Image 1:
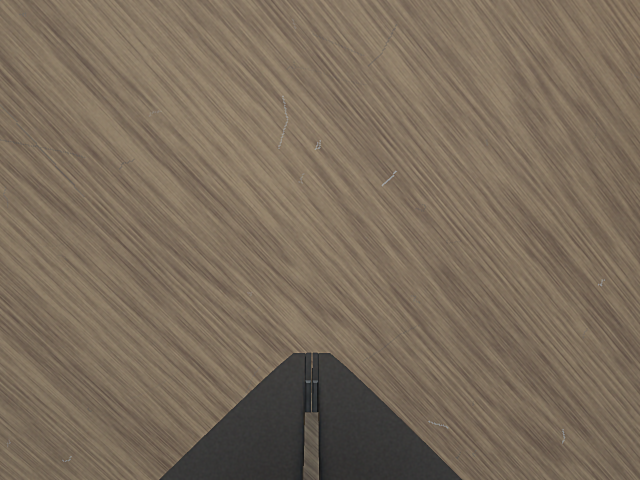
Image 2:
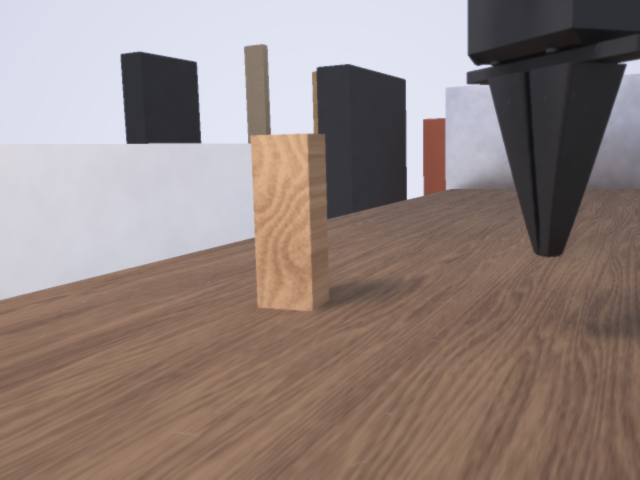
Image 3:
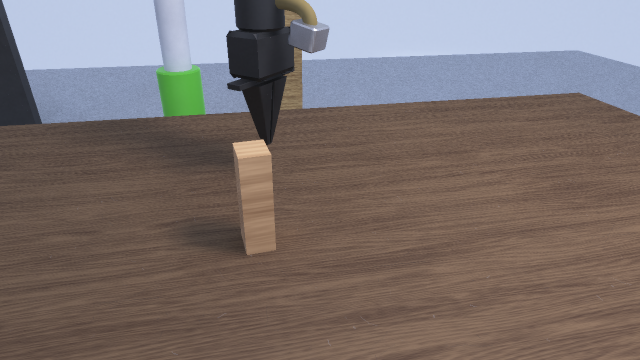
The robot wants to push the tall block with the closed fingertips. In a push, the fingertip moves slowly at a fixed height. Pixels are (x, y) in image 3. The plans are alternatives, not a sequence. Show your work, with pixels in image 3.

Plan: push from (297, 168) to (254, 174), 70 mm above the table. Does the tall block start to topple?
Center of mass: (254, 198)
The push is 70 mm up, and the edge of the base is 13 mm past the center of mass.
Tipping takes table friction over about 0.2, and most tables have more.
Answer: Yes

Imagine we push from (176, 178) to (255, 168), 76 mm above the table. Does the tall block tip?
Center of mass: (254, 198)
The push is 76 mm up, and the edge of the base is 13 mm past the center of mass.
Tipping takes table friction over about 0.2, and most tables have more.
Answer: Yes.
